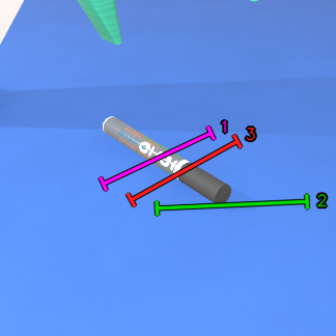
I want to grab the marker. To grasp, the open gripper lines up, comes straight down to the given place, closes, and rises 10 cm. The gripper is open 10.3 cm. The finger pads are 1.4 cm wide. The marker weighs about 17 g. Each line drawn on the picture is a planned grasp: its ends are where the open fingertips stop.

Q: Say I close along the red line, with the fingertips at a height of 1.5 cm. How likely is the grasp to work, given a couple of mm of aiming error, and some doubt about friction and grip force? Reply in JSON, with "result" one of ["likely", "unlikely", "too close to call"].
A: {"result": "unlikely"}
